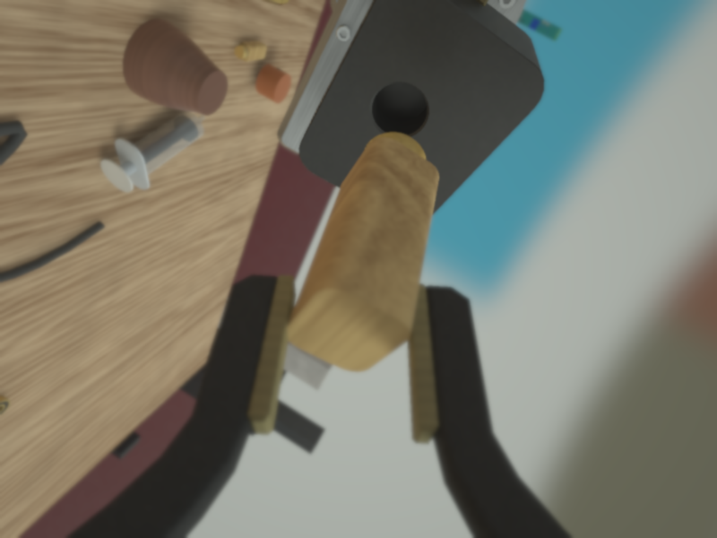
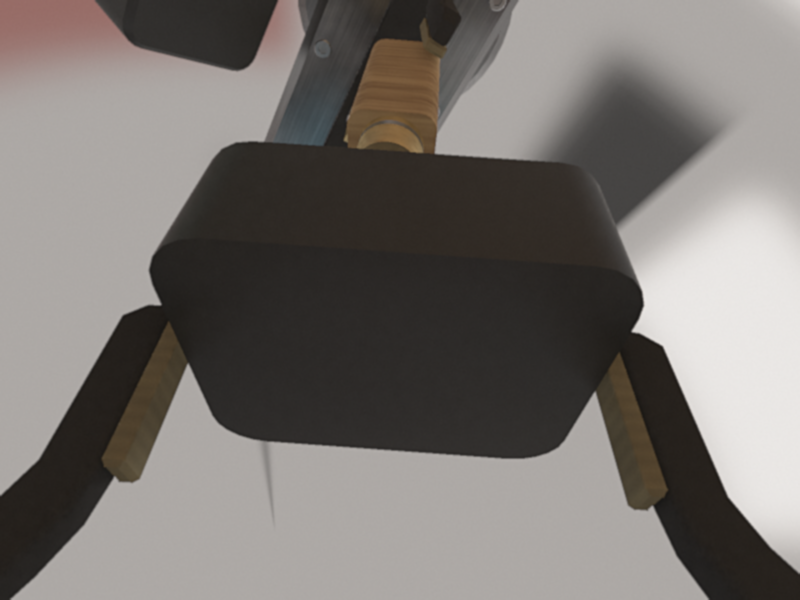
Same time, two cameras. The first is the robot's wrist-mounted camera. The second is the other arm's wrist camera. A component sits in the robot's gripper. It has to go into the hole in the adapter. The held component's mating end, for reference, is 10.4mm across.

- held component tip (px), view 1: (394, 160)
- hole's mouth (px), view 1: (399, 111)
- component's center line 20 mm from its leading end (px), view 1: (370, 242)
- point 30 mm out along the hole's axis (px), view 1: (379, 207)
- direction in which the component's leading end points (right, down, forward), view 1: [0.21, -0.71, 0.67]
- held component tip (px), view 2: (387, 171)
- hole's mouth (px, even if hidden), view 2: (387, 251)
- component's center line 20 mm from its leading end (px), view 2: (398, 106)
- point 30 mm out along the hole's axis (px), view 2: (400, 134)
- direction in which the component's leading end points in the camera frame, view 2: [-0.09, 0.75, -0.66]
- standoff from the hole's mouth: 1.89 cm
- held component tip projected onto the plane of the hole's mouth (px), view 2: (375, 252)
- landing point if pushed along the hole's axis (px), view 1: (404, 106)
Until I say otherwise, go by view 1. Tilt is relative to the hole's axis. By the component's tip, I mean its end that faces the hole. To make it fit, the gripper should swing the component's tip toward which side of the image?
Left
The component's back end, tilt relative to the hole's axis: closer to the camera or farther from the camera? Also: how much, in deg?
1 degree farther
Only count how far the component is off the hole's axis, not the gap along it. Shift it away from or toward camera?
Away
